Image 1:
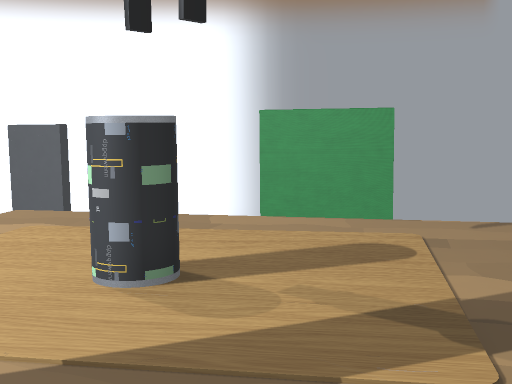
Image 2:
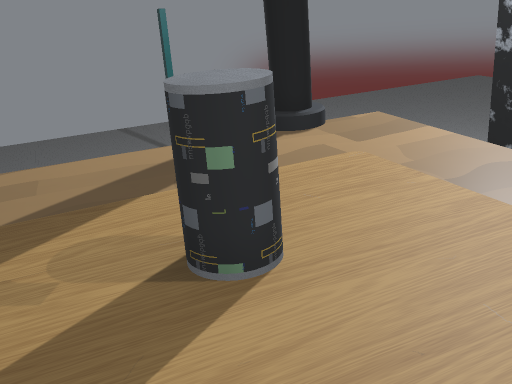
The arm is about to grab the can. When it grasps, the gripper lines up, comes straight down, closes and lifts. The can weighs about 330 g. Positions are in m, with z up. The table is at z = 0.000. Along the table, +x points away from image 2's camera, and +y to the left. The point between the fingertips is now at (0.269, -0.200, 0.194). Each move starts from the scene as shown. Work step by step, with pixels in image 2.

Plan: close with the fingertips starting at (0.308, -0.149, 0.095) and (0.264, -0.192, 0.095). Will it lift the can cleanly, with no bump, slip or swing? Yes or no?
Open fingertips: (147, 126) and (211, 139)
Their height above the table: 0.095 m
Way in: clear.
The fingers overlap it by 0.027 m from their tips.
They meet a corner or a slope.
That's too steep for friction to hold.
Answer: No

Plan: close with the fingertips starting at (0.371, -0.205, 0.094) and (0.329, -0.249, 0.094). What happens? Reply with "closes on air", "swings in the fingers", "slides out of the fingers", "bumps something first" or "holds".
Open fingertips: (240, 102) and (306, 109)
Their height above the table: 0.094 m
Way in: clear.
Between the pads: nothing. They close 0.005 m to the side of it.
Answer: closes on air
